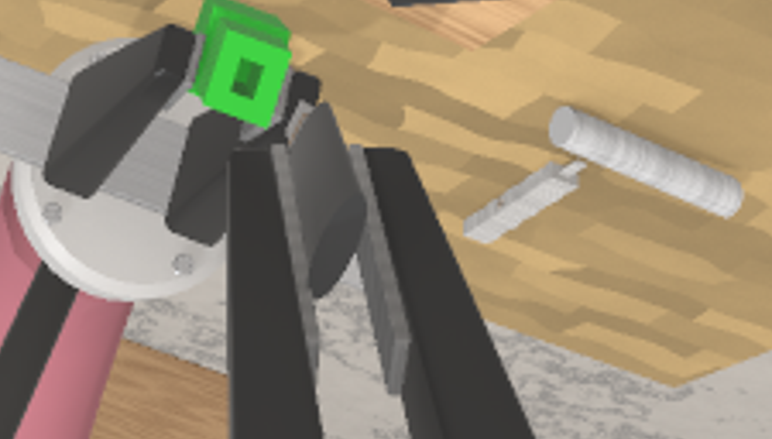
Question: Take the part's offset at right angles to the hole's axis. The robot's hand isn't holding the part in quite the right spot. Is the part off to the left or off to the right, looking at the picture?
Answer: It's off to the right.

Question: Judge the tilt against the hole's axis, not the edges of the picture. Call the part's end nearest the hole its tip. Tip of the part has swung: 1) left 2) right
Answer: 2

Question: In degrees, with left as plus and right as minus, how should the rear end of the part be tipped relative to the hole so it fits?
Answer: -5°

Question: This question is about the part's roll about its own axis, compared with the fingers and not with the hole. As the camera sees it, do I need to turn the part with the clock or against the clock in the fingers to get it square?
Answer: against

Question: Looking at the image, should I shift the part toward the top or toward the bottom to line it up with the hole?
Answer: Shift it toward the top of the image.

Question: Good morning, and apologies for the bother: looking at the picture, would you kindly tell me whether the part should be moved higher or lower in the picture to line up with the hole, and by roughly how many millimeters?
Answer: Higher, by 3 mm

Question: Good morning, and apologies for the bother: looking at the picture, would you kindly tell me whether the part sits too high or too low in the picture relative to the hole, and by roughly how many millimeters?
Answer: Too low, by 3 mm
